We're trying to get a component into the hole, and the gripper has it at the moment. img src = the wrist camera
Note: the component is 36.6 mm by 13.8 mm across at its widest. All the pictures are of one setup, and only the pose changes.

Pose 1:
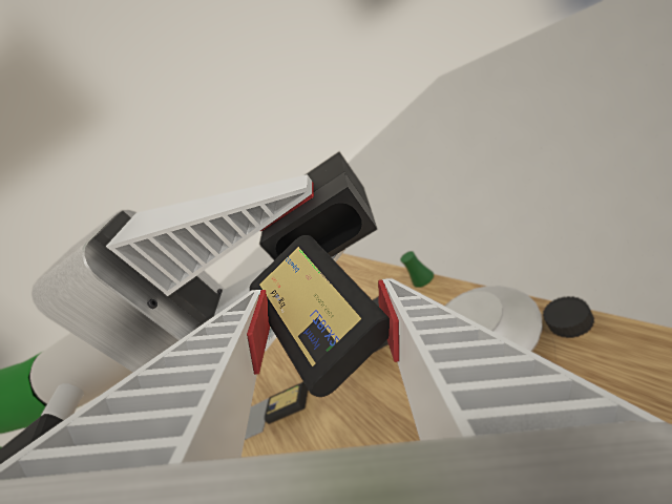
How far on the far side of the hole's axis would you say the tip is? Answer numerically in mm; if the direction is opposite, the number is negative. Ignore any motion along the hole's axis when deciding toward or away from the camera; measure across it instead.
12
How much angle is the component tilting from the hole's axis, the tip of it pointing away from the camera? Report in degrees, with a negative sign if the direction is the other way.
-2.1
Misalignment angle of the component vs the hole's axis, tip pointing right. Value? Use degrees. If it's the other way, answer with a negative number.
-28.0
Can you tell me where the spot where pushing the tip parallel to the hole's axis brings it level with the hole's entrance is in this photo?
(284, 257)

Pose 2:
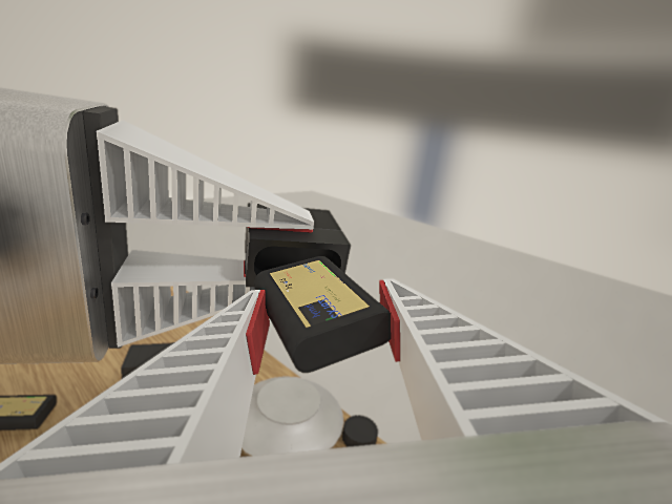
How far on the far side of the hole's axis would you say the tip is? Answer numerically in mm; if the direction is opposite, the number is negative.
1
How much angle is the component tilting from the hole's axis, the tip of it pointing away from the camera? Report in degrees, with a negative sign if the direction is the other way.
4.3
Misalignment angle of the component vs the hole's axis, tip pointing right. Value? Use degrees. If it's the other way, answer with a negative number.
-11.7
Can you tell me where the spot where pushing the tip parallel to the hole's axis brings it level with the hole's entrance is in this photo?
(291, 268)

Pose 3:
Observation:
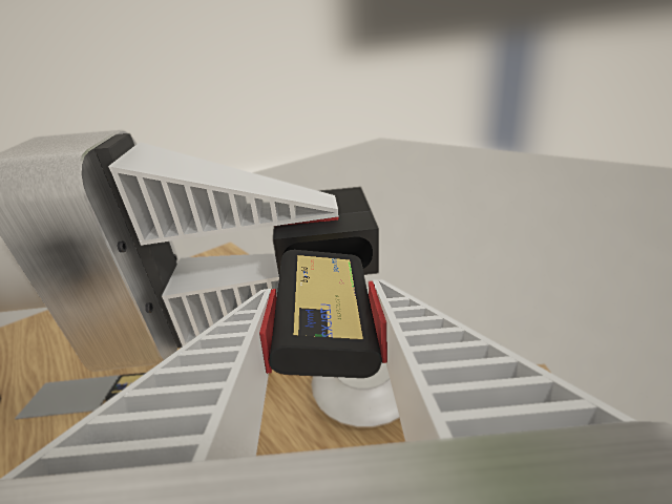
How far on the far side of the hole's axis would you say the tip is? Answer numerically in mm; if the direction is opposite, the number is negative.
1
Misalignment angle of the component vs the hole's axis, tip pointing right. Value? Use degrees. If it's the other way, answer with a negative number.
2.5
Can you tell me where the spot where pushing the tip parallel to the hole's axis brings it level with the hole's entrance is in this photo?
(321, 260)

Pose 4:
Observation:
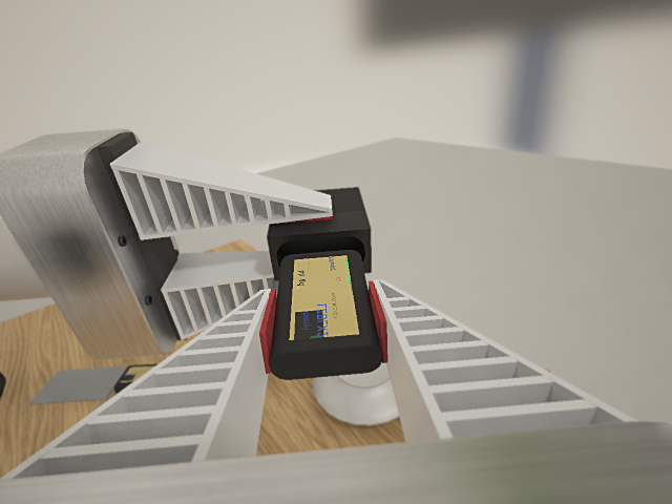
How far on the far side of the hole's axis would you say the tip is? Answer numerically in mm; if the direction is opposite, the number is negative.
0
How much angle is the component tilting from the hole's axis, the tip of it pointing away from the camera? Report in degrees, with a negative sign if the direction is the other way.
0.0
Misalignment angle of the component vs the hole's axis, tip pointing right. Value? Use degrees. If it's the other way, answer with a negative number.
0.0
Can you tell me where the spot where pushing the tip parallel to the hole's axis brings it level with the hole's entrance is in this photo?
(321, 255)

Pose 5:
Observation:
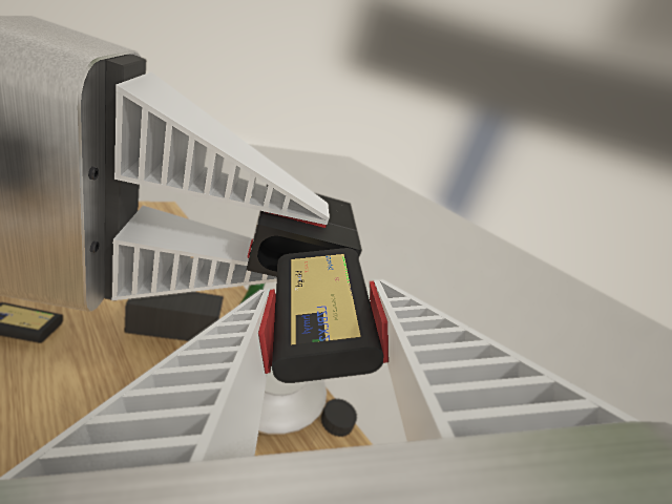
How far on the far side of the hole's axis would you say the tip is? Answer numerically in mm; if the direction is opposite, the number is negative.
1
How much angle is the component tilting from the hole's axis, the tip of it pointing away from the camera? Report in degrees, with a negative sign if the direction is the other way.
-1.8
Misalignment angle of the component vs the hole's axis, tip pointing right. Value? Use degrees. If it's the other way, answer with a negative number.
-1.6
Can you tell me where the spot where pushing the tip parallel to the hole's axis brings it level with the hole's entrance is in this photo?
(318, 261)

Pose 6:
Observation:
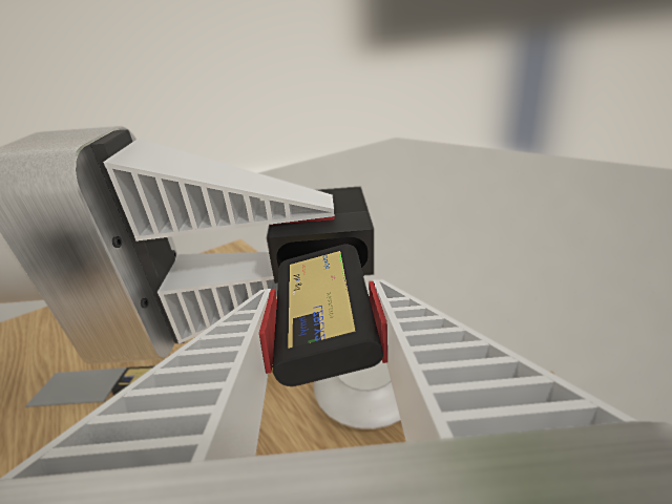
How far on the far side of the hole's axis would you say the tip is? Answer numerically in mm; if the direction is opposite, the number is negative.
2
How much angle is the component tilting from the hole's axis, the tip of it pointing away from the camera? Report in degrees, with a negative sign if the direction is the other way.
-1.3
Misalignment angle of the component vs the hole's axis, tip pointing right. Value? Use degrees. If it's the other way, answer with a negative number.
-1.8
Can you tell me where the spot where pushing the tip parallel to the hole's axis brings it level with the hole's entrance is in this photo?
(318, 260)

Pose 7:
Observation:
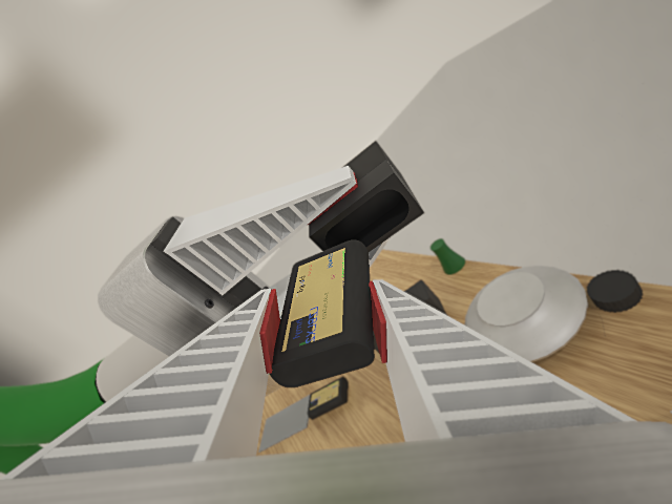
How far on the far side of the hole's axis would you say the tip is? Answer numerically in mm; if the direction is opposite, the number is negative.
11
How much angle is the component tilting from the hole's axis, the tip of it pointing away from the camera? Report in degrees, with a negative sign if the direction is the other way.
-1.9
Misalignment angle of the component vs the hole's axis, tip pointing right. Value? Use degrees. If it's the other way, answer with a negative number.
6.1
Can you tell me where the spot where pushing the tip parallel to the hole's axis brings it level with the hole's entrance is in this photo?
(328, 252)

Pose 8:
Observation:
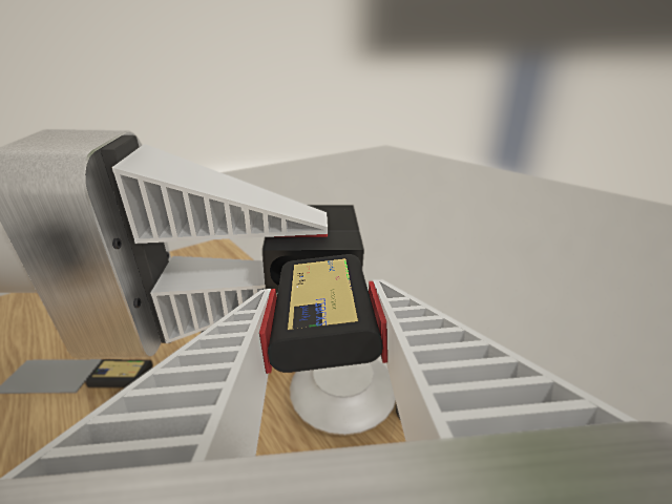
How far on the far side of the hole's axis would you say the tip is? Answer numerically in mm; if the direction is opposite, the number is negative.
-5
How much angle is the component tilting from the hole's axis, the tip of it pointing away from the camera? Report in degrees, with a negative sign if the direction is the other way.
8.1
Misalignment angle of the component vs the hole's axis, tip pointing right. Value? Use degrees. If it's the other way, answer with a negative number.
0.0
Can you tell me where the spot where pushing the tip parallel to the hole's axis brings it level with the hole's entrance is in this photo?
(321, 262)
